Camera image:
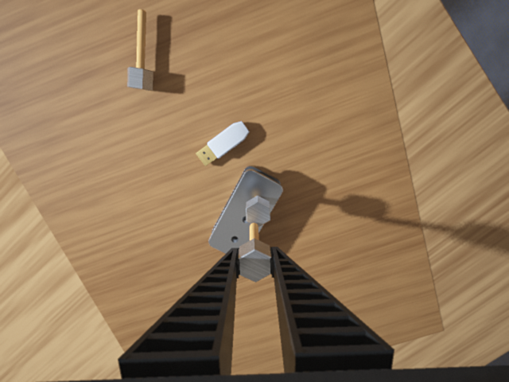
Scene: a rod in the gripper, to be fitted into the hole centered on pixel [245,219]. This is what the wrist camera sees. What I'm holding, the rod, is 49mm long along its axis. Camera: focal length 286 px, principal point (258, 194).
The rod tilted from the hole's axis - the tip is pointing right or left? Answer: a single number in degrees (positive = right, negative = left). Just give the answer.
0
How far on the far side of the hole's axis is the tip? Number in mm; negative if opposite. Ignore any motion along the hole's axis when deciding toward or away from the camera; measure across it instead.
-8.7
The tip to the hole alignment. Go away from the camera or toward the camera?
away
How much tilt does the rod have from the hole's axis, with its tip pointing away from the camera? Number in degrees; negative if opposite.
0
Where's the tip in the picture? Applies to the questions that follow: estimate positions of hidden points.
(254, 226)
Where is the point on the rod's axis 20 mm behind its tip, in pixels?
(254, 239)
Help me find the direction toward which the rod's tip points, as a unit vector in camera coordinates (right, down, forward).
[-0.02, -0.27, 0.96]
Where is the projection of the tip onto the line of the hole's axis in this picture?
(244, 238)
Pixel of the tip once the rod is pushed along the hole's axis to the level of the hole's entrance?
(253, 208)
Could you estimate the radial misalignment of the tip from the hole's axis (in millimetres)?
10.4 mm
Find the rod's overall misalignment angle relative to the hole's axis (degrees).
0°
